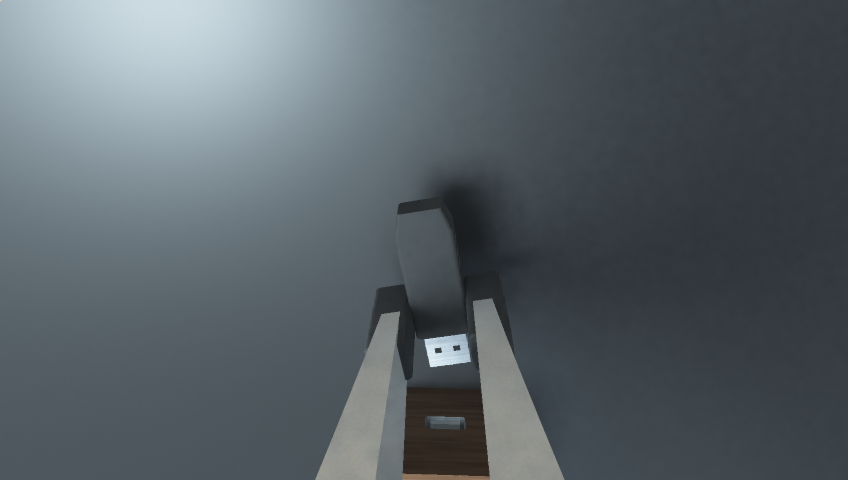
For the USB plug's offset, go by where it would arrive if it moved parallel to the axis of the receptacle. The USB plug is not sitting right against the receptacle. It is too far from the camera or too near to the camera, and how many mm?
Too near to the camera, by 4 mm.
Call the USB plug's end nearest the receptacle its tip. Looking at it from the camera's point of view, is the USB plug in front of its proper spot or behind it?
front
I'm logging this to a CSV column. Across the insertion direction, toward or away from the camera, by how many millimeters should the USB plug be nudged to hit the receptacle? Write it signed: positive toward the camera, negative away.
-4
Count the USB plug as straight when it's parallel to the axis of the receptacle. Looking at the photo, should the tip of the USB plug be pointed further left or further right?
It should be pointed further left.
